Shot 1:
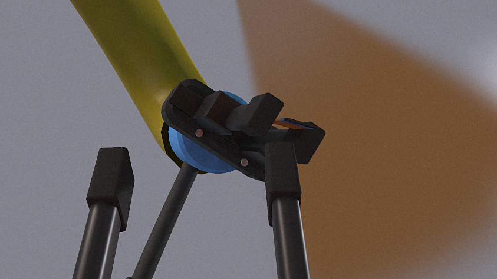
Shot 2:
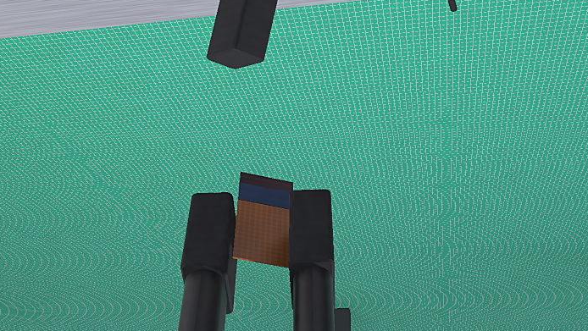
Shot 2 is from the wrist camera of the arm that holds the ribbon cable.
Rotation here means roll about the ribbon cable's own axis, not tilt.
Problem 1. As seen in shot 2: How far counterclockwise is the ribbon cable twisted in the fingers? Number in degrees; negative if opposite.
-18
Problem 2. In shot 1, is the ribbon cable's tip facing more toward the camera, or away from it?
toward
